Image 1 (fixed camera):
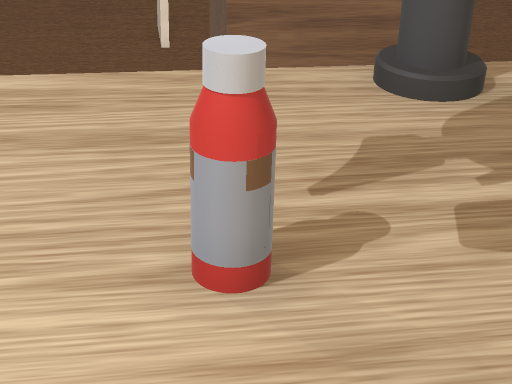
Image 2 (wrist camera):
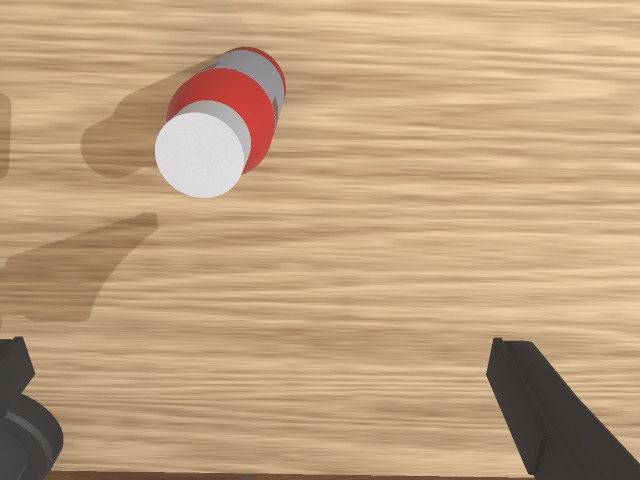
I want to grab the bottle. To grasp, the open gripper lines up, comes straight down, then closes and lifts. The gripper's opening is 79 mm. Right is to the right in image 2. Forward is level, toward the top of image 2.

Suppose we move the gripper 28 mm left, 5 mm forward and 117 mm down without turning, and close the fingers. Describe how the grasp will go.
It's held firmly, and lifts cleanly.
